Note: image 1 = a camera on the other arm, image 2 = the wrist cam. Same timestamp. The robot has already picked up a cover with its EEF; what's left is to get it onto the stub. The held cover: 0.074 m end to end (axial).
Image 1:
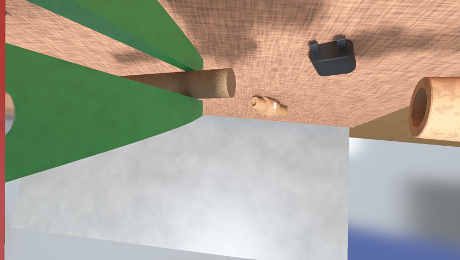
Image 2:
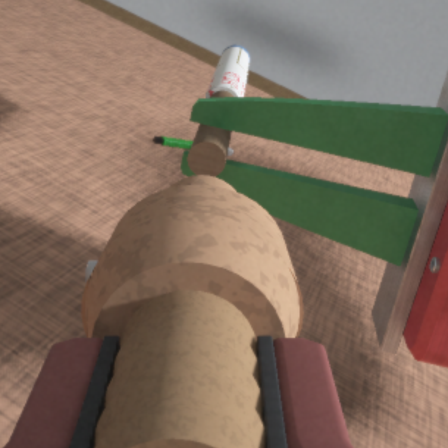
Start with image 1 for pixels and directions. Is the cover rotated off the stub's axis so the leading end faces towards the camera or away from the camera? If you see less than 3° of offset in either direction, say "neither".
Away
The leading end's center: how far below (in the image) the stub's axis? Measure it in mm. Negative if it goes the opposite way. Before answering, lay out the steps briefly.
Leading end at [418, 107], stub at [231, 83]
Gap along the axis ≈ 62.5 mm
Pushed straight on, it lands at [228, 109]
Its miss has a component of 26.4 px down in the image
Scale that way ≈ 2.5 px/mm
Offset = 26.4 / 2.5 = 10.6 mm
=> +10.6
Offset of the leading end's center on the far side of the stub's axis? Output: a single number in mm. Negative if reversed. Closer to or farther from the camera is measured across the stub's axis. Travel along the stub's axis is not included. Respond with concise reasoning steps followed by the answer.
Image 1: leading end at [418, 107], stub at [231, 83]
Image 2: leading end at [200, 217], stub at [206, 160]
Let g be the gap along the axis, d the offset away from image 1's camera, and s the offset downward in image 1
s ≈ 10.6 mm
In image 1 it looks 57.6 mm out along the axis: 0.95 g + 0.32 d - 0.02 s = 57.6
In image 2 it looks 2.1 mm across the axis (right is positive): -0.98 d - 0.2 s = 2.1
Solving: g = 62.3 mm, d = -4.3 mm
=> -4.3
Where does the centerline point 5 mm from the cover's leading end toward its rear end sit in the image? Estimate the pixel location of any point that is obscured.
[439, 108]
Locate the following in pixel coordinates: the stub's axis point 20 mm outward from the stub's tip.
[281, 80]
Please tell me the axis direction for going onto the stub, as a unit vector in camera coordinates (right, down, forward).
[-0.94, -0.02, 0.33]
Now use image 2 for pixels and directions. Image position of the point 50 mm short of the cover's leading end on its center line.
[188, 362]
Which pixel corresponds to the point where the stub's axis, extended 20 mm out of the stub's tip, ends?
[199, 184]
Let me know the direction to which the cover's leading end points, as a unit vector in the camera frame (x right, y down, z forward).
[0.00, -0.21, 0.98]
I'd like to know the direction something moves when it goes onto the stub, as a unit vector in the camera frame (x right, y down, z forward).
[0.07, -0.27, 0.96]
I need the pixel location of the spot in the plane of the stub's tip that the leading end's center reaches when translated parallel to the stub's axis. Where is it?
[222, 128]
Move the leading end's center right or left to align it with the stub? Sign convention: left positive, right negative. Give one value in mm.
+2.3
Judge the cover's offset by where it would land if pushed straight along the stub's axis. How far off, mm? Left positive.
-2.3 mm
